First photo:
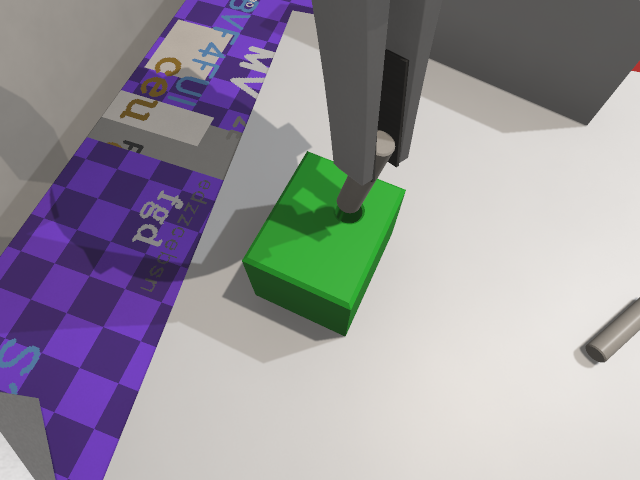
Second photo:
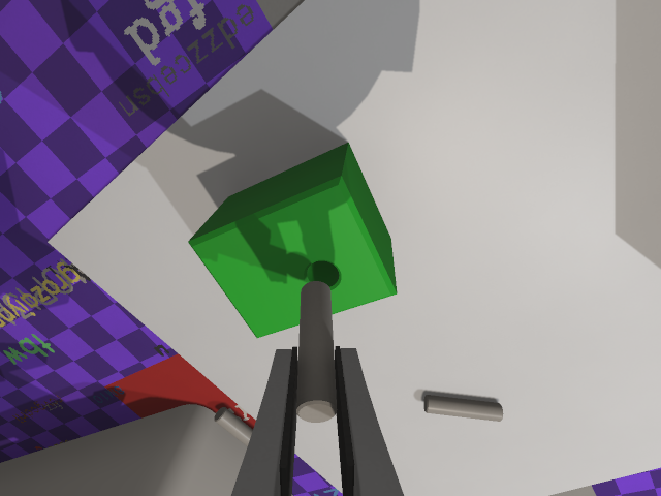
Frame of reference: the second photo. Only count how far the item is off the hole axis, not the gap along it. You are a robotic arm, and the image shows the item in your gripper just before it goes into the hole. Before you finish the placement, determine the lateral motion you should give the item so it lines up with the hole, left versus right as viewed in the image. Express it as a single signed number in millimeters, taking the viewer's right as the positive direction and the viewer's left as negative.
+1.2 mm
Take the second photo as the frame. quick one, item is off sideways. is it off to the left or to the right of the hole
to the left
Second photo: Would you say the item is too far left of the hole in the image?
Yes
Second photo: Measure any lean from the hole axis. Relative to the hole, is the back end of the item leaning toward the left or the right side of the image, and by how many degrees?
Toward the right side, 9 degrees
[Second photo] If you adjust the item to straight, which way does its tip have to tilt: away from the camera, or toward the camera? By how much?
Away from the camera, 7 degrees
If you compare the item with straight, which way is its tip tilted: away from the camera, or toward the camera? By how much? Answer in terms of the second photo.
Toward the camera, 7 degrees
